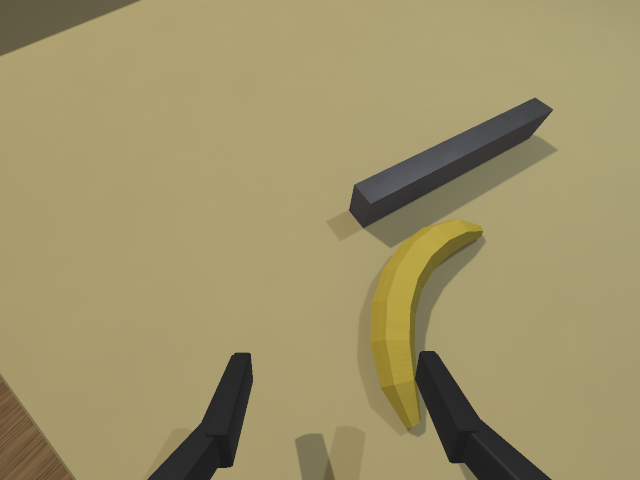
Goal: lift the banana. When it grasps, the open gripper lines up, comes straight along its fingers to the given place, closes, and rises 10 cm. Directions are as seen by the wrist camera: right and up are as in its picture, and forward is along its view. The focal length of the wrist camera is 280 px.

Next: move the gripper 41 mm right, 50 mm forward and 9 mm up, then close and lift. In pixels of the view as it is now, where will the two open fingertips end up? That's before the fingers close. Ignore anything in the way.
[341, 314] and [456, 314]

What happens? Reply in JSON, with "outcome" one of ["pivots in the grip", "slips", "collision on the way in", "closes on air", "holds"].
{"outcome": "holds"}

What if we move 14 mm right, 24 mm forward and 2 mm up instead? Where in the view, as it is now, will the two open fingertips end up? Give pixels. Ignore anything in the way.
[291, 340] and [427, 340]

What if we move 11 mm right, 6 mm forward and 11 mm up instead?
[279, 336] and [435, 335]

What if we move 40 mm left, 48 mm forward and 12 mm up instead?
[203, 310] and [320, 309]

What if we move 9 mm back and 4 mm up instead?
[246, 367] and [424, 365]

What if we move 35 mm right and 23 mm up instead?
[336, 312] and [499, 311]

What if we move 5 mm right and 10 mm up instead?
[264, 341] and [428, 340]

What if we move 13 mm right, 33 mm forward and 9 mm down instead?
[291, 355] and [419, 354]

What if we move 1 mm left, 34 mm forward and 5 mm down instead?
[265, 347] and [392, 346]
